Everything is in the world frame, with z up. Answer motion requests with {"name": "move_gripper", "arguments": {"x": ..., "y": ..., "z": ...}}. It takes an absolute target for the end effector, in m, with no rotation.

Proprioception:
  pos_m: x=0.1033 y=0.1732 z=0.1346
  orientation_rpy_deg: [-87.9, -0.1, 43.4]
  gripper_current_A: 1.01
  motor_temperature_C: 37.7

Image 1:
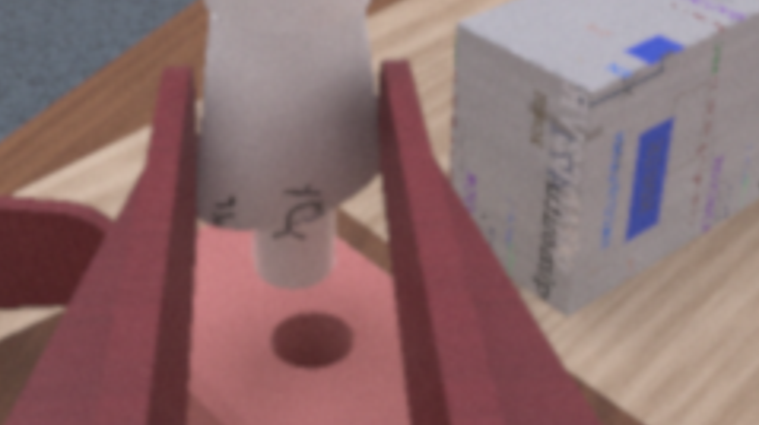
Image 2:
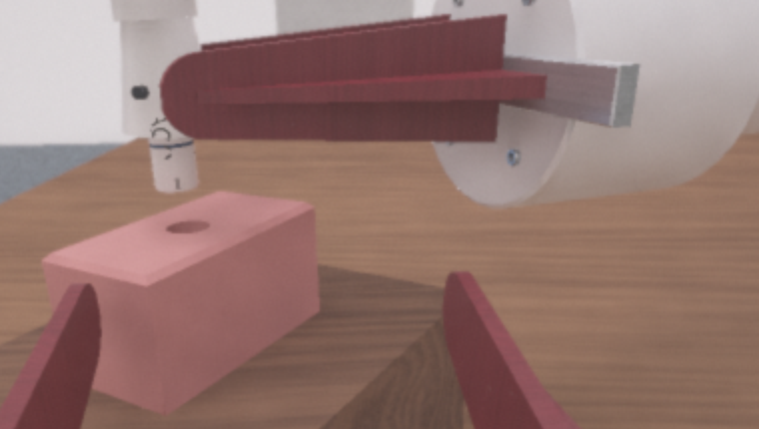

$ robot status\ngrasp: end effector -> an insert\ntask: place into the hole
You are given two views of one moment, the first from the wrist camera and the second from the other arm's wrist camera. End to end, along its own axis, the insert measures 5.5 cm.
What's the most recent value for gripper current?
1.01 A
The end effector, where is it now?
x=0.1033 y=0.1732 z=0.1346
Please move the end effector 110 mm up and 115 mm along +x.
{"name": "move_gripper", "arguments": {"x": 0.2183, "y": 0.1732, "z": 0.2446}}
